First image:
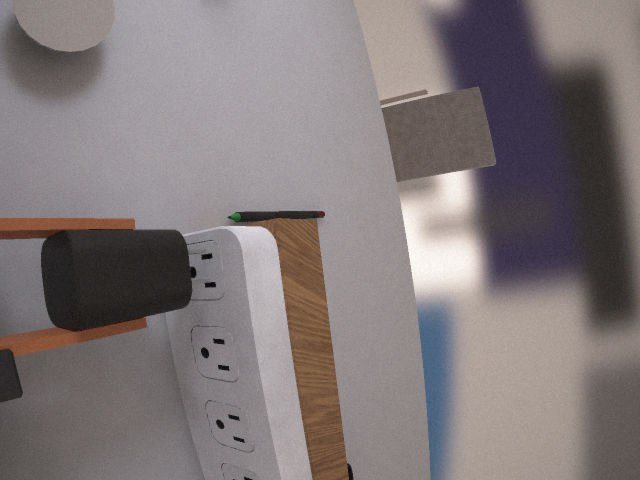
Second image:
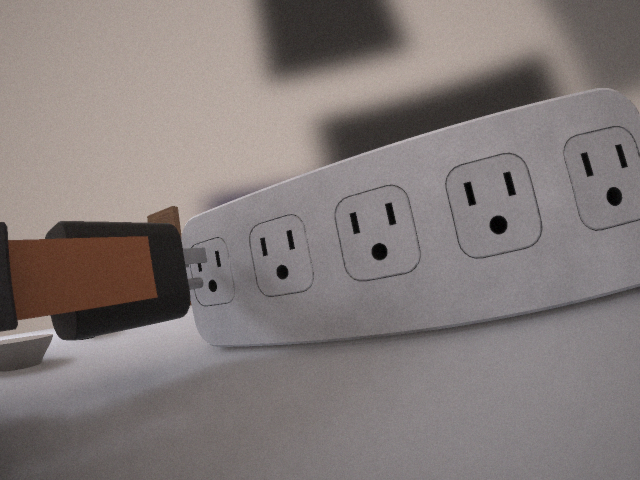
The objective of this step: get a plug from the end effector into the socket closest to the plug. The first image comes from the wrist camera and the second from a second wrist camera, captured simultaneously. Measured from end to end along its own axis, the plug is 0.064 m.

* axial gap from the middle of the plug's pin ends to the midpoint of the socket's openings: 4.7 mm
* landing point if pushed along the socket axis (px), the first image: [203, 265]
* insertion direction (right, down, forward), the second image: [0.47, -0.01, 0.88]
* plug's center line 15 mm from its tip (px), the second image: [171, 272]
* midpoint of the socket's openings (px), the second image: [210, 272]
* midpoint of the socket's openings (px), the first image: [200, 271]
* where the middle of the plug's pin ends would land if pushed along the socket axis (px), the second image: [206, 268]
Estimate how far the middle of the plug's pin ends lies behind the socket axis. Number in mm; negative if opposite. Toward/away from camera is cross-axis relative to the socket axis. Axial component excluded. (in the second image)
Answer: +2.6
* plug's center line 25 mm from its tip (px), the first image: [150, 272]
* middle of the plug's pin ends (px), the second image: [198, 269]
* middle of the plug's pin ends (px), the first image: [196, 266]
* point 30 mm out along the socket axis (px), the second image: [155, 279]
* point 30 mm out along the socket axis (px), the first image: [146, 278]
